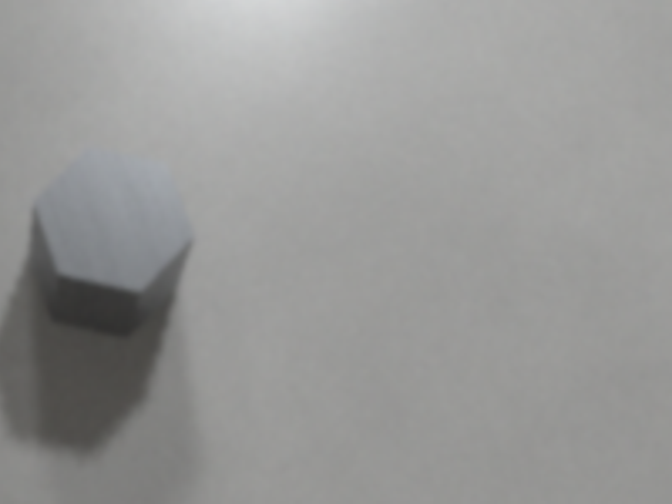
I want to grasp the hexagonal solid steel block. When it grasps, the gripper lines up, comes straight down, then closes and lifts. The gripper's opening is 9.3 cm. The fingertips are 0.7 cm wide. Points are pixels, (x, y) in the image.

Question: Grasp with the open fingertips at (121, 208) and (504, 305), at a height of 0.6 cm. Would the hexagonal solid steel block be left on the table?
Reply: Yes
